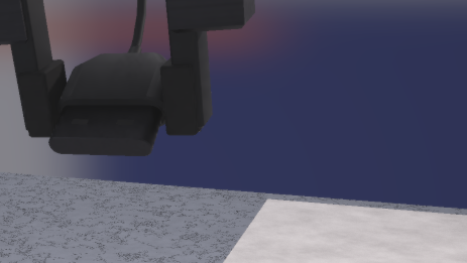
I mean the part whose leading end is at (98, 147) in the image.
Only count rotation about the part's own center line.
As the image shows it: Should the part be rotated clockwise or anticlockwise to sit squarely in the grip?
Anticlockwise
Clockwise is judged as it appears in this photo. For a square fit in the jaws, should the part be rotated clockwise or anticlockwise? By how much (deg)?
Anticlockwise, 2°
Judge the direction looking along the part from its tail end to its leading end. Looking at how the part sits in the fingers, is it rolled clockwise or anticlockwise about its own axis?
Anticlockwise
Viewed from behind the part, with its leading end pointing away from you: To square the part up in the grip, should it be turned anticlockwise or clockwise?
Clockwise
